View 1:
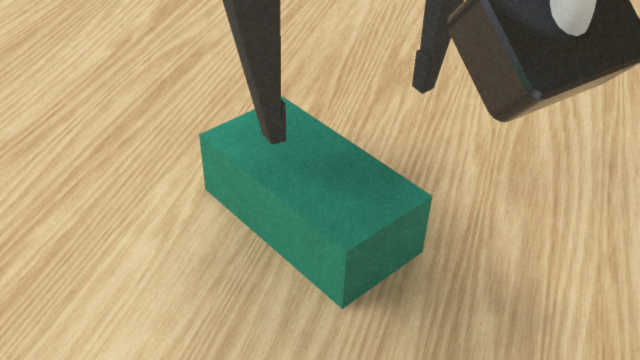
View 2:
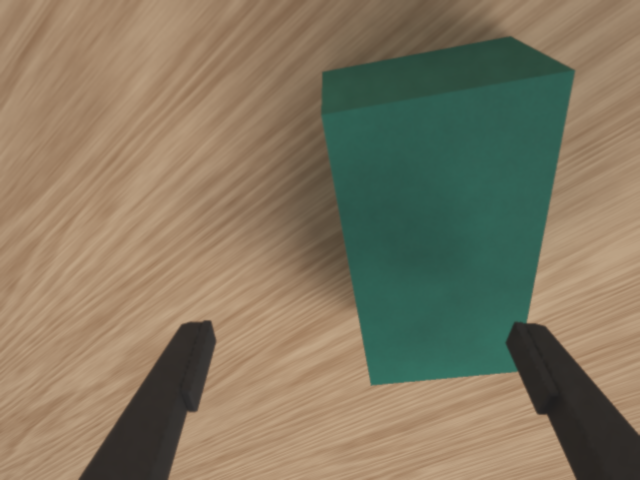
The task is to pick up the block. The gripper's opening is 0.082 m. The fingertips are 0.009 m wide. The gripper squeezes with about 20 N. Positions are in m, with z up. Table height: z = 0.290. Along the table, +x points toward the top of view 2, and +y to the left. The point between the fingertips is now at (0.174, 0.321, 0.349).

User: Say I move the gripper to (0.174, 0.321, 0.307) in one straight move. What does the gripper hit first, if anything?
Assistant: The block

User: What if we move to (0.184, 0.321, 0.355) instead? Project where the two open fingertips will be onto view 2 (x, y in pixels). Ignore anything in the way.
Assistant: (202, 323) and (529, 324)
